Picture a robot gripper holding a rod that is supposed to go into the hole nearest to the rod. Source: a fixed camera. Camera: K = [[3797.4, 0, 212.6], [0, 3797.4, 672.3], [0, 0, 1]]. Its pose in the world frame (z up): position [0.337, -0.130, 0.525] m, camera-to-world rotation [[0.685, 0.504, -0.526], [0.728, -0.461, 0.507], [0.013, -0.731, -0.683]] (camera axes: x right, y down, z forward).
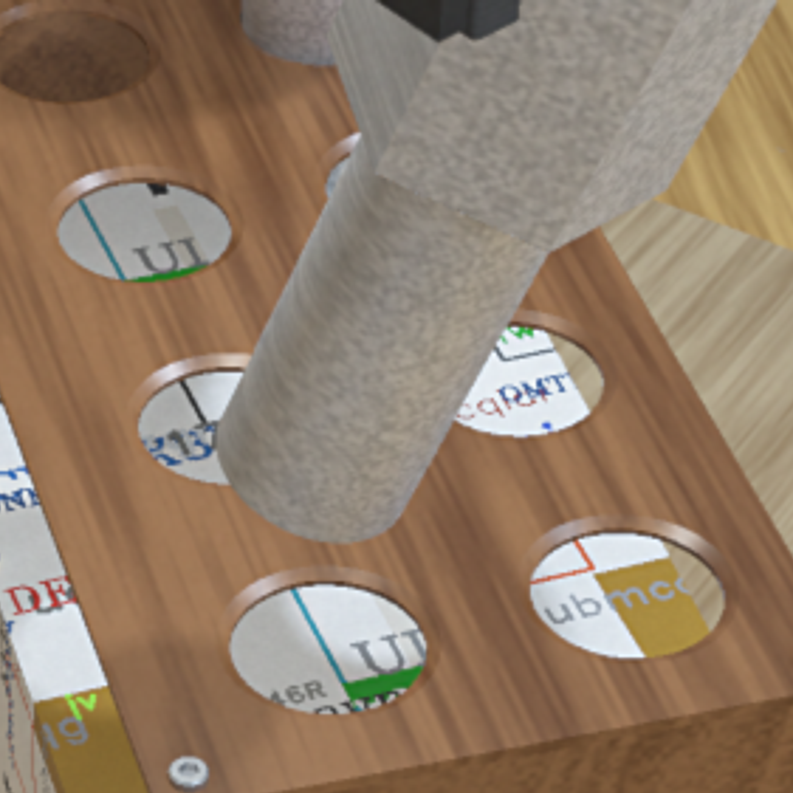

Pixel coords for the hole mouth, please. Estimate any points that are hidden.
(328, 640)
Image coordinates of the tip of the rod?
(312, 463)
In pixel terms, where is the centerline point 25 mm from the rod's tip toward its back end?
(378, 339)
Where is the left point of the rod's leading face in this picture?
(215, 437)
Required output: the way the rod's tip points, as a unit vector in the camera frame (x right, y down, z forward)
[-0.32, 0.60, 0.74]
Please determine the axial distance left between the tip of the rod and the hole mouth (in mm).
35.4
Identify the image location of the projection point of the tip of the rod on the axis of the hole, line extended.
(337, 446)
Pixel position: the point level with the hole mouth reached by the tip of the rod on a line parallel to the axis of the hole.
(304, 657)
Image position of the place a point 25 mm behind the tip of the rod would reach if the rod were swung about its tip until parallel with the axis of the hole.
(318, 314)
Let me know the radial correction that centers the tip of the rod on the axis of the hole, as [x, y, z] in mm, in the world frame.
[-0.3, 4.9, 0.0]
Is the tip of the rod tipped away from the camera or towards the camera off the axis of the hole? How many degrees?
7 degrees away
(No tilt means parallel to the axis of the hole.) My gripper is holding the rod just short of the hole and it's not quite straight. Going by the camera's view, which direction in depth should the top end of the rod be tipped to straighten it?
Away from the camera
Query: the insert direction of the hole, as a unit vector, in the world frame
[0.00, 0.00, -1.00]
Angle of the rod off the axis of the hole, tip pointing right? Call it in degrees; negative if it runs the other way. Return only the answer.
-18
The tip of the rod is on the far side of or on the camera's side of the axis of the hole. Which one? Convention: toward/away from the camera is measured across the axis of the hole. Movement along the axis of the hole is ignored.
Camera's side
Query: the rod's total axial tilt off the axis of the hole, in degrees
19
